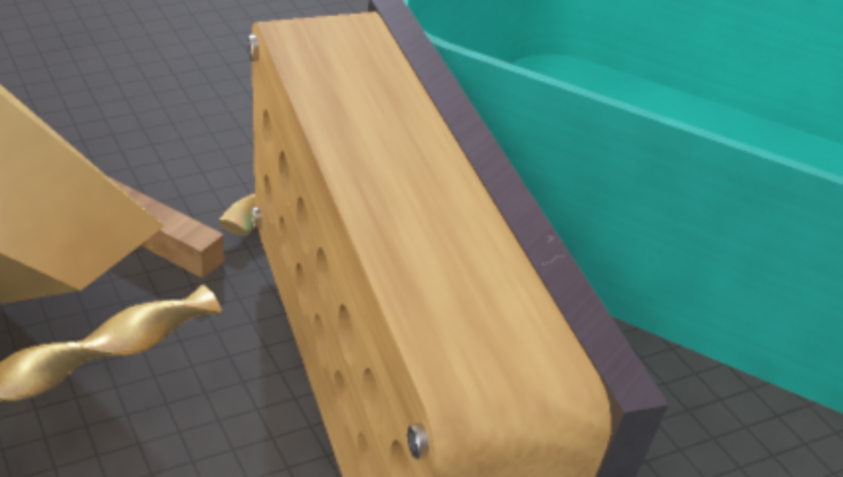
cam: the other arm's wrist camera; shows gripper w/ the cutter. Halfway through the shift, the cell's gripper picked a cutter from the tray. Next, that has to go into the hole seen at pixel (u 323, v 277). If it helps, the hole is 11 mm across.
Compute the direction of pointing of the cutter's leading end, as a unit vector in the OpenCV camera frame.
[0.84, -0.41, 0.34]
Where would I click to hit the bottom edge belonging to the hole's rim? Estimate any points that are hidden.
(327, 307)
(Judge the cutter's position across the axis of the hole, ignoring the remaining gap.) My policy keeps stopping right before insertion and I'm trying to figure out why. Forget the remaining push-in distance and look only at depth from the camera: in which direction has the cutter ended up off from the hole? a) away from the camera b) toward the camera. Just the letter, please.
a
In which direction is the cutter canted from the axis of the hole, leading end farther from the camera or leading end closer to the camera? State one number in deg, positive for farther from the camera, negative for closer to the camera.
13
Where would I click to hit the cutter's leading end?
(211, 299)
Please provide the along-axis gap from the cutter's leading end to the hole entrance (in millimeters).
20
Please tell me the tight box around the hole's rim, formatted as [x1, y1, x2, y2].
[316, 247, 331, 307]
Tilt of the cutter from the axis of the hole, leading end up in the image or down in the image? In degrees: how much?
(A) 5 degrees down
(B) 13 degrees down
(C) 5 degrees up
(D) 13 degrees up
D
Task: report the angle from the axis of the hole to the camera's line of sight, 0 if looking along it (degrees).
78
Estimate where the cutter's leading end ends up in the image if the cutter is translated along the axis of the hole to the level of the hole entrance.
(317, 285)
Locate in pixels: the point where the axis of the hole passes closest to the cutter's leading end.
(214, 292)
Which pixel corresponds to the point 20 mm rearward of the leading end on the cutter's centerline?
(113, 339)
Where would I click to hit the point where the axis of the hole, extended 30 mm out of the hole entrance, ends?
(161, 299)
